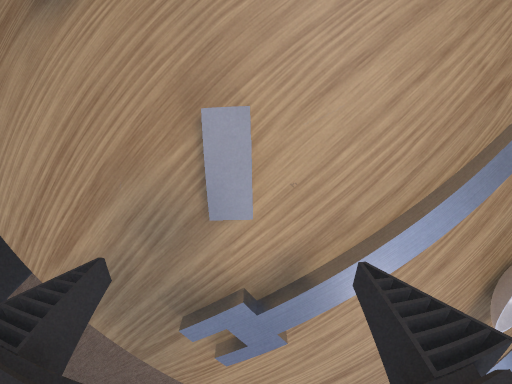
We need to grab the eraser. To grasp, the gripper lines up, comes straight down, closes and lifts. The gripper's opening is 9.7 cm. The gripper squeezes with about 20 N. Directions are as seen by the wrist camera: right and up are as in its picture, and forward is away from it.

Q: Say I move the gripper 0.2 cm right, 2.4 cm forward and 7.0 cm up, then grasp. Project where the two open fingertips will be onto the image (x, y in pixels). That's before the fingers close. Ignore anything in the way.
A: (138, 111) and (339, 109)

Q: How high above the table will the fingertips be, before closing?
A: 0.6 cm

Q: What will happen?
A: It's held firmly, and lifts cleanly.

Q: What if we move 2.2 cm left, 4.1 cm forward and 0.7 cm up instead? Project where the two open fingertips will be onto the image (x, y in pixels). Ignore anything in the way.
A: (113, 234) and (287, 238)

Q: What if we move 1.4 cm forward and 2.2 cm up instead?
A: (120, 213) and (345, 214)

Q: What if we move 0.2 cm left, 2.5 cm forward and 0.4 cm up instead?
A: (129, 246) and (332, 249)

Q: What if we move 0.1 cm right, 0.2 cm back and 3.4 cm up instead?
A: (102, 184) and (363, 184)

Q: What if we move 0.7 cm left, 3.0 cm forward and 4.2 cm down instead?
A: (135, 324) and (314, 331)

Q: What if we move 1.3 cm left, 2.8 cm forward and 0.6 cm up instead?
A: (114, 241) and (309, 245)

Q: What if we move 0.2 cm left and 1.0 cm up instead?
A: (101, 244) and (351, 247)
